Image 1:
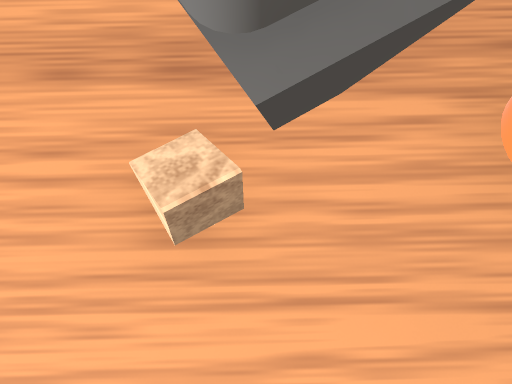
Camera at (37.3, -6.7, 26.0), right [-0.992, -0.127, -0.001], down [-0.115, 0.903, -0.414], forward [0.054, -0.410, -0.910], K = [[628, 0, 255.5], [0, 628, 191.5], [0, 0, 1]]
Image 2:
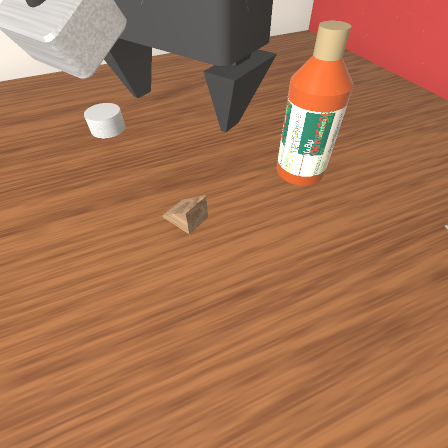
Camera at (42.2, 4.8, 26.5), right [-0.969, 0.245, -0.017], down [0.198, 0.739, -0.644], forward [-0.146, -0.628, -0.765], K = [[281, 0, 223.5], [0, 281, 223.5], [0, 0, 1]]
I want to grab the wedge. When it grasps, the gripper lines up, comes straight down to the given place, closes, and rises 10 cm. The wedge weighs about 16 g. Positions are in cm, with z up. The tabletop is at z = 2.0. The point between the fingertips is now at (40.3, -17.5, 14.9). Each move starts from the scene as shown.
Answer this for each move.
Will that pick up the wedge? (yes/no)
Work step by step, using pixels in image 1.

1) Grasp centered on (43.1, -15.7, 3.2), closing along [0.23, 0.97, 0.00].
Open fingertips: (86, 315) and (185, 115)
Their height above the table: 1.2 cm
Way in: clear.
The fingers overlap it by 1.6 cm from their tips.
They meet a corner or a slope.
That's too steep for friction to hold.
Answer: no

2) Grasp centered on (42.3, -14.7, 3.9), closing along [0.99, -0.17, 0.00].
Open fingertips: (39, 196) and (265, 261)
Their height above the table: 1.9 cm
Way in: clear.
The fingers overlap it by 1.6 cm from their tips.
They meet a corner or a slope.
That's too steep for friction to hold.
Answer: no
